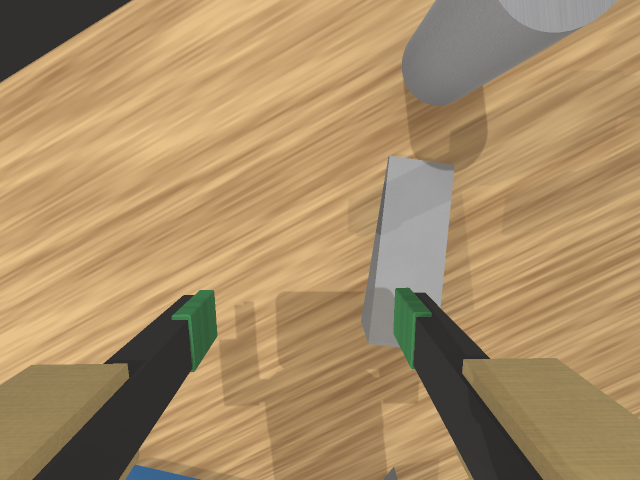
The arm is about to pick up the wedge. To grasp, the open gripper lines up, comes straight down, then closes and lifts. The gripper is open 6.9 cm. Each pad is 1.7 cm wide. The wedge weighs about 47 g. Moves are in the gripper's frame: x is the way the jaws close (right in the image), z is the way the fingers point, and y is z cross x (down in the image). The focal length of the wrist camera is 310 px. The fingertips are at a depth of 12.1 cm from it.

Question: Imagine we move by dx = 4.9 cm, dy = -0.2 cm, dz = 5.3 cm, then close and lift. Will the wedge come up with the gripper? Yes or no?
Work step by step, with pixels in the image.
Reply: Open fingertips: (334, 270) and (457, 269)
Their height above the table: 0.9 cm
Way in: clear.
The fingers overlap it by 1.2 cm from their tips.
Width at the pads: 3.7 cm
Once gripped, the pads press on it about 5° from head-on.
Weight: about 47 g
Center of mass: (404, 272), 0.1 cm horizontally from the middle of where it's gripped
The pads can hold that.
Answer: Yes

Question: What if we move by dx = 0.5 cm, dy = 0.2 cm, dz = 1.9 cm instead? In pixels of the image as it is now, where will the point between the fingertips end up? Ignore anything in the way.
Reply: (318, 299)

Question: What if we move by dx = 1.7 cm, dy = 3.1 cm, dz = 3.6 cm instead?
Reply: (340, 339)

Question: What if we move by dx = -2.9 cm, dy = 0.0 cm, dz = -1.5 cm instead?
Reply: (219, 331)

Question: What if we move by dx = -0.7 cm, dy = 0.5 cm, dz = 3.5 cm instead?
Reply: (293, 292)
